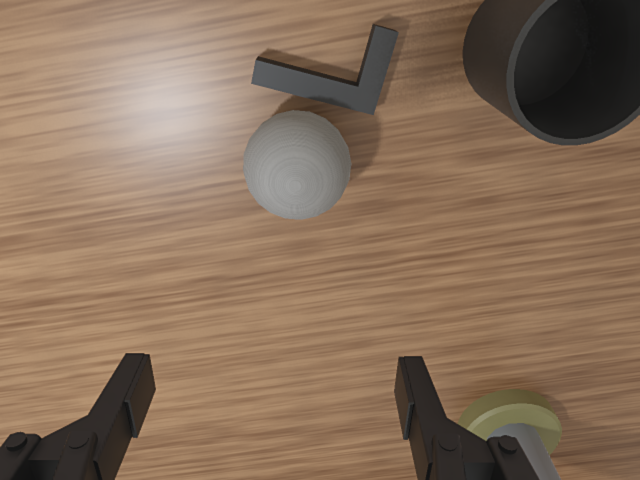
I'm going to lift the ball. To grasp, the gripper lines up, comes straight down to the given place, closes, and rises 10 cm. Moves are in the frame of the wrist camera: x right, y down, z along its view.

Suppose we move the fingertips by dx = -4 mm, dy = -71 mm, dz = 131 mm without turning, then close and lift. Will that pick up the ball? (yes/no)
no

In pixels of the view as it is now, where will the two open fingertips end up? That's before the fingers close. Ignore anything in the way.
(222, 189) and (354, 191)

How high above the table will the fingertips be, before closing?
55 mm

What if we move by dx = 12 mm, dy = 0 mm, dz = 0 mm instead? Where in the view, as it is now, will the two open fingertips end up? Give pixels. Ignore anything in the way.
(189, 371) and (432, 373)

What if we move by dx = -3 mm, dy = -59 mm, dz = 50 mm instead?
(186, 197) and (369, 200)

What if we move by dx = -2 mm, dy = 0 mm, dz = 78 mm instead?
(205, 327) and (367, 329)

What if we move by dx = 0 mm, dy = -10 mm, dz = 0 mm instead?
(153, 340) and (395, 343)

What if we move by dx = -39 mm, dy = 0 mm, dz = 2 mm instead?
(34, 370) and (275, 372)
